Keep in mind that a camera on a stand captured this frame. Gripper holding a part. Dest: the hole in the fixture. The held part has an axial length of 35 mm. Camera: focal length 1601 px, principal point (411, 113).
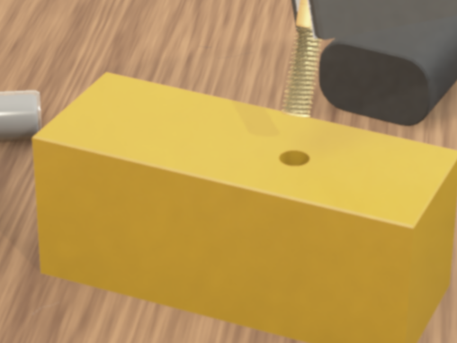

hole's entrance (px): (294, 158)
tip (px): (295, 115)
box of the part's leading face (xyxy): [281, 112, 309, 118]
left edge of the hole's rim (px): (278, 157)
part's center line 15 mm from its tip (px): (308, 40)
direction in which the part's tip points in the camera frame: [-0.17, 0.98, 0.06]
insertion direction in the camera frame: [-0.06, 0.87, 0.49]
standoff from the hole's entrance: 9.9 mm
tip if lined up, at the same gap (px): (295, 115)
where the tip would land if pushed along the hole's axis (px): (294, 158)
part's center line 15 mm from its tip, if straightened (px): (297, 47)
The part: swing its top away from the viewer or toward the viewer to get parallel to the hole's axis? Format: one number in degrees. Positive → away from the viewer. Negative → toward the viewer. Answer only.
-25
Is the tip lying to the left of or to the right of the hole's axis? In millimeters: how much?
0.0 mm
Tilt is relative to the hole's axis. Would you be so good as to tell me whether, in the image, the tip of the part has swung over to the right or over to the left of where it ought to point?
It has swung 8° over to the left.
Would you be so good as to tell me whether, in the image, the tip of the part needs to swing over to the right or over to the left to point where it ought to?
It needs to swing 8° over to the right.
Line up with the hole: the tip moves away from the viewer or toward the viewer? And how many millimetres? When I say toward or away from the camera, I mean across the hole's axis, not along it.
0.0 mm
